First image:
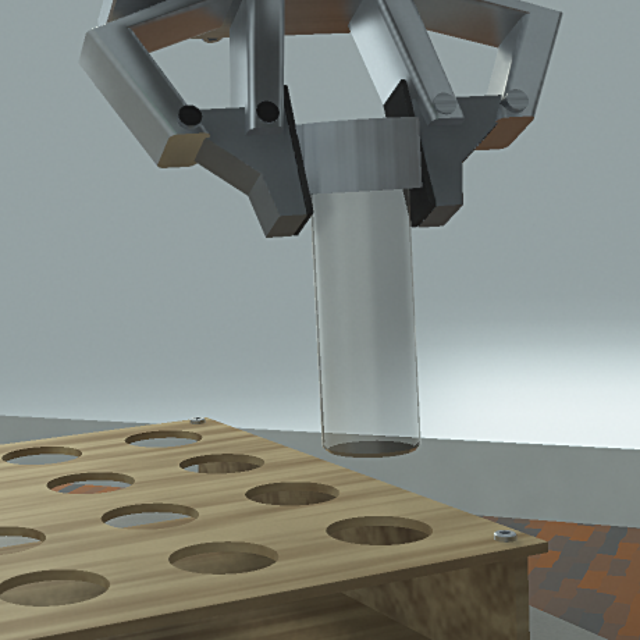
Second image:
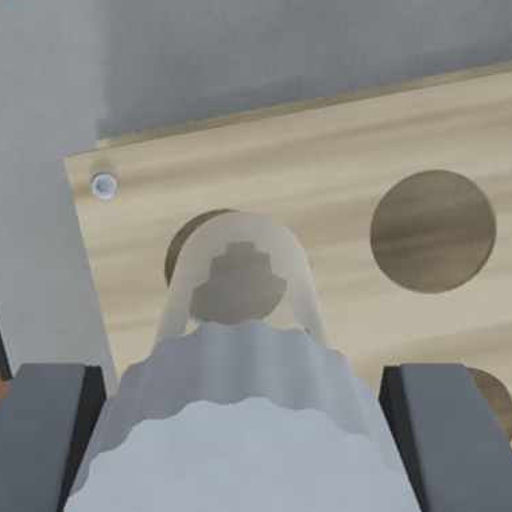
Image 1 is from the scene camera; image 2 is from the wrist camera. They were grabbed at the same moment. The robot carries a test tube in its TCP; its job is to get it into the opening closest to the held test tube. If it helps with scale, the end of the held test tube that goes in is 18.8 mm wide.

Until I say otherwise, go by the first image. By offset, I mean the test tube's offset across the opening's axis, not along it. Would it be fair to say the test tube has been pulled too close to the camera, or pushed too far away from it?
pulled
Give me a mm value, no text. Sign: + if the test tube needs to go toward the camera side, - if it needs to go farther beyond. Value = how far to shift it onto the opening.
-4.8
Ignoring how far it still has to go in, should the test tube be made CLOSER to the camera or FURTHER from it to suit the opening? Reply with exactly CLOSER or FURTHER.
FURTHER
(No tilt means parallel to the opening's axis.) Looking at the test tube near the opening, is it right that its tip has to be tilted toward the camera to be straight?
No
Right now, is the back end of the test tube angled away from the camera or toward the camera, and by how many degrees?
Away from the camera, 1.6 degrees
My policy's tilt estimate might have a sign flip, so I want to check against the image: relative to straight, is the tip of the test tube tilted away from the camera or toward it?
The tip is tilted toward the camera.
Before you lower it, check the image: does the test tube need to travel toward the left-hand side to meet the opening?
No
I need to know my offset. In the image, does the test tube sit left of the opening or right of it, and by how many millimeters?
Left of it, 0.9 mm
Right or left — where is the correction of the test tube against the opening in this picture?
Right
